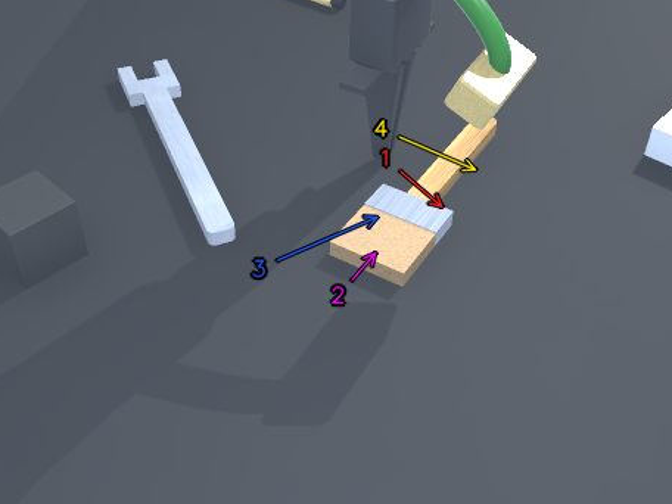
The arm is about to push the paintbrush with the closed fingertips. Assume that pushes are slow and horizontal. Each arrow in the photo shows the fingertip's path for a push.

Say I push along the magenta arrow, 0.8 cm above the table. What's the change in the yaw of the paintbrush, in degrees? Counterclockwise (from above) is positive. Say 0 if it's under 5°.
0
